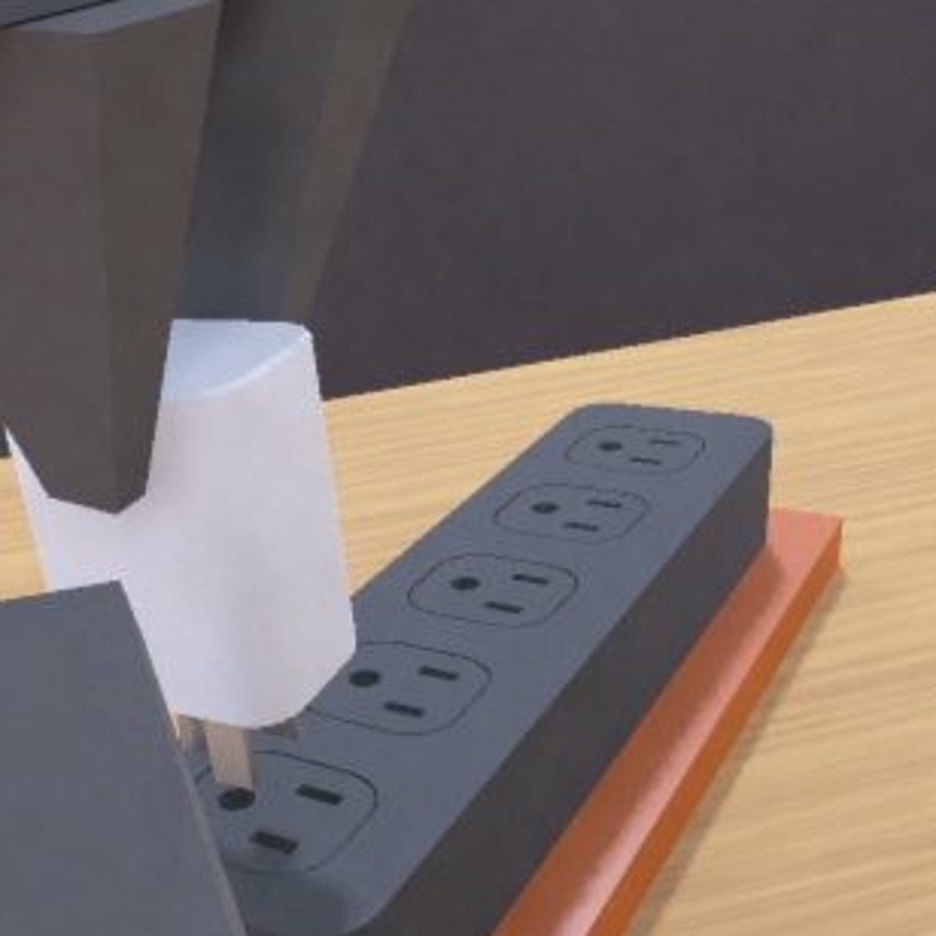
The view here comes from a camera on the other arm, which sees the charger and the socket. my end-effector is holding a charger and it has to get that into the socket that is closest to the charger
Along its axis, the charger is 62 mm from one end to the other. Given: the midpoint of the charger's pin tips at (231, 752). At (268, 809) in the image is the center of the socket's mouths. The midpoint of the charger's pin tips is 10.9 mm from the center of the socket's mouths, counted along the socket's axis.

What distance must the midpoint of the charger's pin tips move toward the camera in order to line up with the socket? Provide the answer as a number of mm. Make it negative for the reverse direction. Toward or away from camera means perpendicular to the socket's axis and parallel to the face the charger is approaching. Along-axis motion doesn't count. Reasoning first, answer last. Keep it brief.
Bottom at (231, 752), socket at (268, 809)
Gap along the axis ≈ 10.9 mm
Pushed straight in, it lands at (239, 813)
Its miss has a component of 0.3 px toward the camera
Scale that way ≈ 3.93 px/mm
Offset = 0.3 / 3.93 = 0.1 mm
=> -0.1
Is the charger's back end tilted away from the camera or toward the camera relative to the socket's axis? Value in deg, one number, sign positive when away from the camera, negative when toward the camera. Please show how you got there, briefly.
If it were straight, the charger would be seen about 57° from end-on
It's seen about 56° from end-on
Its back end leans 57 - 56 = 1° toward the camera, so its bottom points away from the camera
=> -1
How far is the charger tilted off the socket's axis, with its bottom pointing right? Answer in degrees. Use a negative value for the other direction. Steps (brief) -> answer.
Bottom at (231, 752)
50 mm back along its center line: (166, 437)
If it were straight, that would be at (186, 431)
The difference has a component of 20.6 px left
At about 7.69 px/mm, that's 20.6 / 7.69 = 2.7 mm
Its back end leans asin(2.7 / 50) = 3° that way, so its bottom points right
=> 3
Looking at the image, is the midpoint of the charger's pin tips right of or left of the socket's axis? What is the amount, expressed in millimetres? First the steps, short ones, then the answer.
Bottom at (231, 752), socket at (268, 809)
Gap along the axis ≈ 10.9 mm
Pushed straight in, it lands at (239, 813)
Its miss has a component of 29.0 px left
Scale that way ≈ 6.66 px/mm
Offset = 29.0 / 6.66 = 4.4 mm
=> Left, 4.4 mm
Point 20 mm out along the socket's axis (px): (253, 694)
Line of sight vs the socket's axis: 54°
